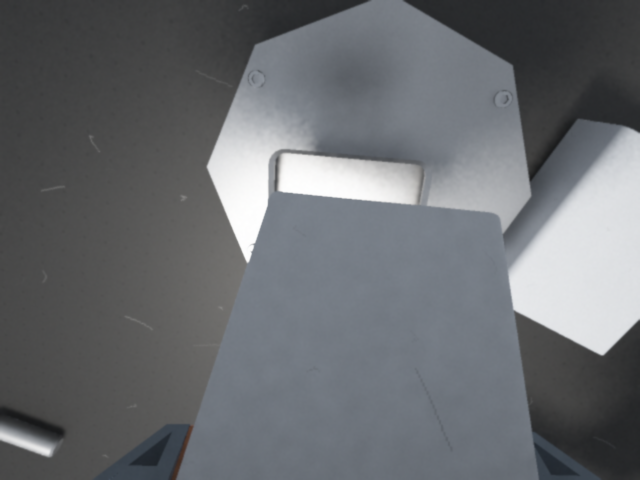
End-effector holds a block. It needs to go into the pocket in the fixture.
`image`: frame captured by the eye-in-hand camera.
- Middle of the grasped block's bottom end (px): (376, 241)
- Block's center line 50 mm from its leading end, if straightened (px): (399, 365)
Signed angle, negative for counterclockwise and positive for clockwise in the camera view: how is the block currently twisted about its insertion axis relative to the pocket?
-2°
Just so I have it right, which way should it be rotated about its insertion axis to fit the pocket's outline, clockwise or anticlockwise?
Clockwise
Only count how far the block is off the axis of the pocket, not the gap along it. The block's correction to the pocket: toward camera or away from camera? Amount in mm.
Away from camera, 3.4 mm.
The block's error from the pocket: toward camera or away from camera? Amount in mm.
Toward camera, 3.4 mm.
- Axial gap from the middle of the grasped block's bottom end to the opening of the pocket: 4.93 cm
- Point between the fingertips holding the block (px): (349, 441)
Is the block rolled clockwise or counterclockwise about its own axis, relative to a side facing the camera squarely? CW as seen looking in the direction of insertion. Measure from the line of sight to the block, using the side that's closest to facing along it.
Clockwise
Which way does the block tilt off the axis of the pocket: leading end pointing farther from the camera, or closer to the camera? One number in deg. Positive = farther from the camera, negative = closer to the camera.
-30
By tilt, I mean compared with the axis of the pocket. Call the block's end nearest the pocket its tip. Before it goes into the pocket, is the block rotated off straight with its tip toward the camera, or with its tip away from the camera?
It's rotated with its tip toward the camera.
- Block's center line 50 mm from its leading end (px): (356, 446)
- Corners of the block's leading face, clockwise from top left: (268, 189), (504, 213), (466, 285), (281, 262)
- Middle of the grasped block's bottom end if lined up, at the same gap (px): (345, 255)
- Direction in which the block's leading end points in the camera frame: [0.16, -0.79, 0.60]
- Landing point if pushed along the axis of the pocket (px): (367, 193)
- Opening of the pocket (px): (346, 204)
